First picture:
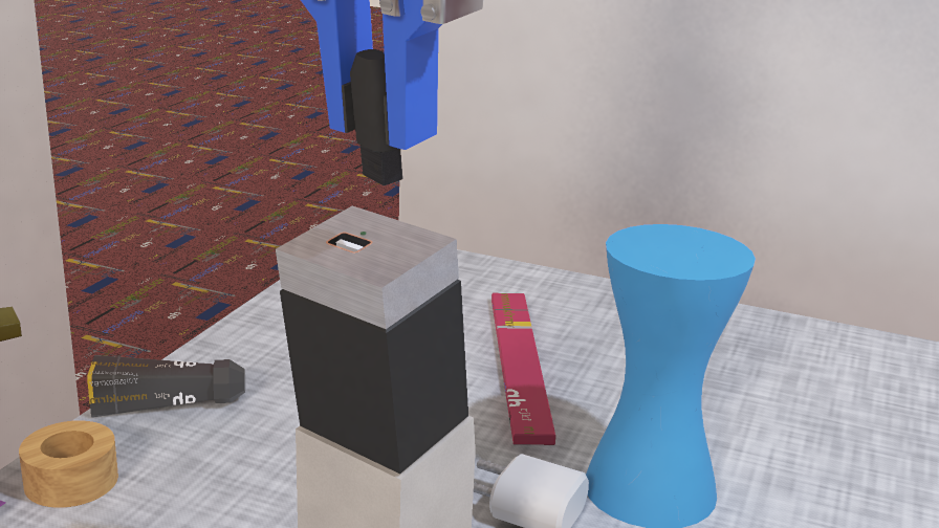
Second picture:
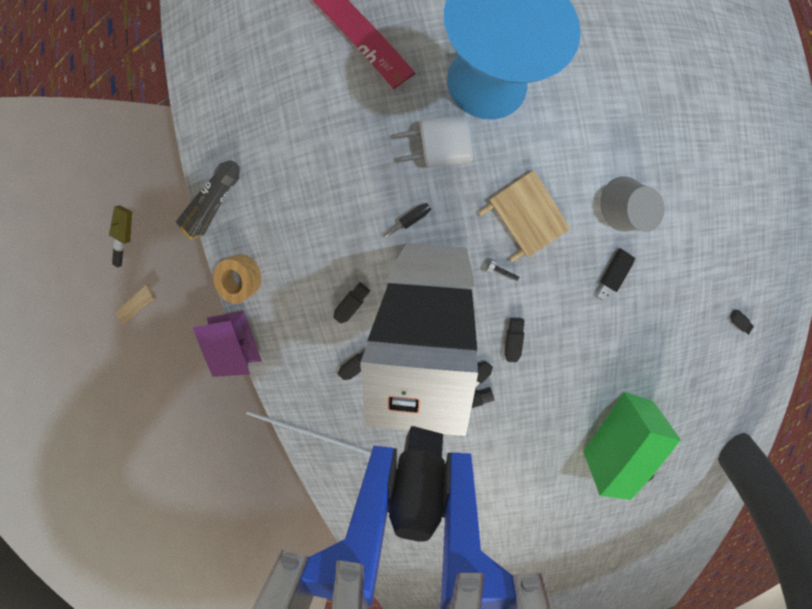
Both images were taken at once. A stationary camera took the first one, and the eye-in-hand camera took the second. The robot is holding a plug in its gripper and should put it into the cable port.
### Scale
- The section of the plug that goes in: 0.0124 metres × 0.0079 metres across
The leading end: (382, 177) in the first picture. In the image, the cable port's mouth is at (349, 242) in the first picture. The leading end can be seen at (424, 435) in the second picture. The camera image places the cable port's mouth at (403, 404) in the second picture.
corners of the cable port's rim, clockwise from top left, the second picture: (388, 396), (419, 399), (418, 412), (388, 409)
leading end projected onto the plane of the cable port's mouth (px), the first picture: (388, 240)
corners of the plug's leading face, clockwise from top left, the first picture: (361, 174), (381, 167), (404, 179), (383, 186)
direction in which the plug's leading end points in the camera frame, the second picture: [0.11, -0.48, 0.87]

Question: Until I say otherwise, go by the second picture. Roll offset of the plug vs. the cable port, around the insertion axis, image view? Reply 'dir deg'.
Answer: cw 14

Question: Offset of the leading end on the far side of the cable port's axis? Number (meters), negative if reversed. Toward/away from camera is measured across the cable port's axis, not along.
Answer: -0.009

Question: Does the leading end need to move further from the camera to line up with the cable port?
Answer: yes
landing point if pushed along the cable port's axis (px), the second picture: (429, 393)
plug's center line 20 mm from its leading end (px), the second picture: (419, 480)
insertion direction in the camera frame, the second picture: [0.11, -0.49, 0.87]

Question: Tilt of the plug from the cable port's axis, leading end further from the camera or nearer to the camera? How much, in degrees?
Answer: 0°

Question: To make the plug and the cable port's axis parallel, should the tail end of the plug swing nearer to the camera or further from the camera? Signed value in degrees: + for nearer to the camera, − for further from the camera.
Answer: 0

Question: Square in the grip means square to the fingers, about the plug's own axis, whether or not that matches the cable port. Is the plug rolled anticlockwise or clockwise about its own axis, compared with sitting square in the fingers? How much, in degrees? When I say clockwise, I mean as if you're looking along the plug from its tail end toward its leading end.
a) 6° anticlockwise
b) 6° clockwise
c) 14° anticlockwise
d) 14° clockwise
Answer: d

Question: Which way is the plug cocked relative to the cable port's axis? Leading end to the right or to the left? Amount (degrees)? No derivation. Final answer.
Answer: 0°
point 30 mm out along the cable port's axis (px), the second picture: (393, 460)
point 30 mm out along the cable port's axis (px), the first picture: (339, 159)
